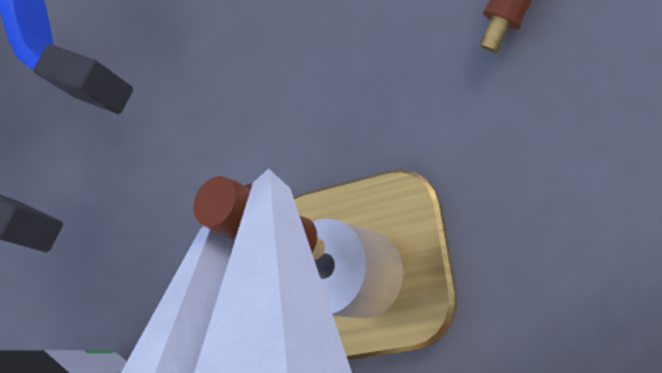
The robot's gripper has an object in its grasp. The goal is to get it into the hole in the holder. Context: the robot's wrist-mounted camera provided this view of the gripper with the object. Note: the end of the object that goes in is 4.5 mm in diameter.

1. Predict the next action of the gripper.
Tilt the object's back end 7° down in the image, pivoting on its tip. Move the object 3 mm down in the image and 1 mm farther from the camera. Then slide it straight in.
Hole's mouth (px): (323, 265)
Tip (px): (315, 248)
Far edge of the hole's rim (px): (313, 263)
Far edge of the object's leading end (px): (306, 246)
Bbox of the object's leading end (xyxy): [305, 237, 325, 260]
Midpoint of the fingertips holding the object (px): (245, 203)
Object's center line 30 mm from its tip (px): (226, 206)
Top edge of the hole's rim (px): (326, 253)
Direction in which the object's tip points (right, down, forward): [0.47, 0.42, 0.78]
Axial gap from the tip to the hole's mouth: 6 mm
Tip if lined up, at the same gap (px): (309, 263)
